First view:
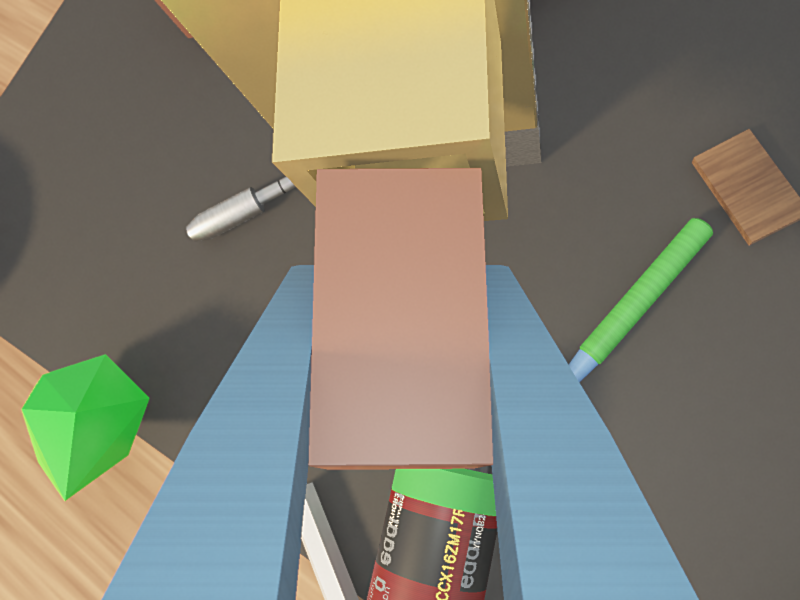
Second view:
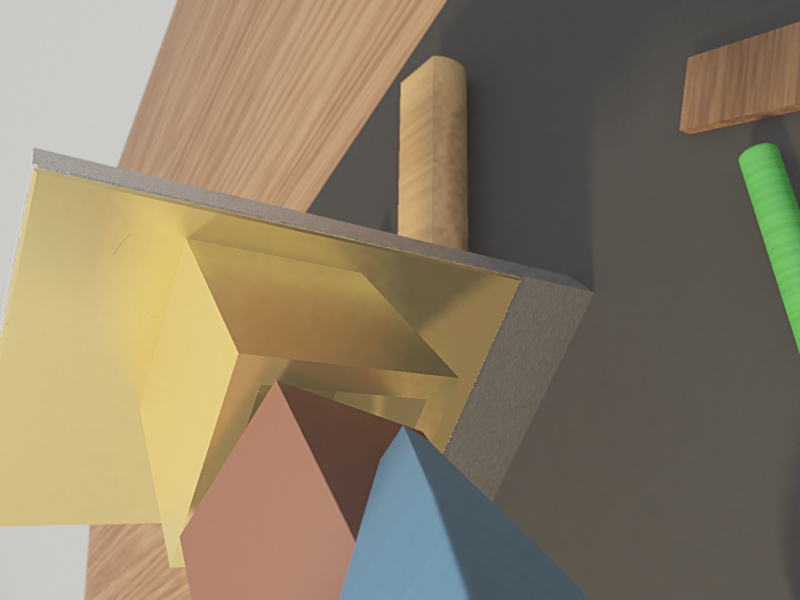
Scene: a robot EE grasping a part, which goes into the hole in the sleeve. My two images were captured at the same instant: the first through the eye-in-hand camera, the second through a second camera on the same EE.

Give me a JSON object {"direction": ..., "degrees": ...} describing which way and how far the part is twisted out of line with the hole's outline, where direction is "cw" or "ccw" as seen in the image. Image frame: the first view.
{"direction": "cw", "degrees": 14}
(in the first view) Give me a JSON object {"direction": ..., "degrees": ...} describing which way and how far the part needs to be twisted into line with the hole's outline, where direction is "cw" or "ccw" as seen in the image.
{"direction": "ccw", "degrees": 14}
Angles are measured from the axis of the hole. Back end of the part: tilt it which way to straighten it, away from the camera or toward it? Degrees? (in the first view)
Away from the camera, 2°
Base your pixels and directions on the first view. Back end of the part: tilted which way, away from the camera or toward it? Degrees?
Toward the camera, 2°
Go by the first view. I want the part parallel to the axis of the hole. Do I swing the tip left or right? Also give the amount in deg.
0°
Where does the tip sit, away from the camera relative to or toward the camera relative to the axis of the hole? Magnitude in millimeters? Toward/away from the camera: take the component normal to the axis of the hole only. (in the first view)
4 mm toward
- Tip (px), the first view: [399, 201]
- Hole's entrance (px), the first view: [402, 193]
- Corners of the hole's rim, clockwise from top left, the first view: [306, 170], [465, 153], [484, 213], [354, 224]
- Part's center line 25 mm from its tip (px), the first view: [399, 299]
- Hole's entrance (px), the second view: [320, 469]
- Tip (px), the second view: [307, 480]
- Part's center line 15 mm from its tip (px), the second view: [331, 533]
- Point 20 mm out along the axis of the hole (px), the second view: [356, 539]
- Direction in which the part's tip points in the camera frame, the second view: [-0.40, -0.42, 0.81]
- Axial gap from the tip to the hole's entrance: 4 mm
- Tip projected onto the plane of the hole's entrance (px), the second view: [301, 468]
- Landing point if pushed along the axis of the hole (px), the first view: [399, 186]
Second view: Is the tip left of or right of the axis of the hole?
Left
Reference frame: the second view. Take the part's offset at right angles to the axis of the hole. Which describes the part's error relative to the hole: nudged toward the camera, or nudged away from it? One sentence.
It's nudged toward the camera.
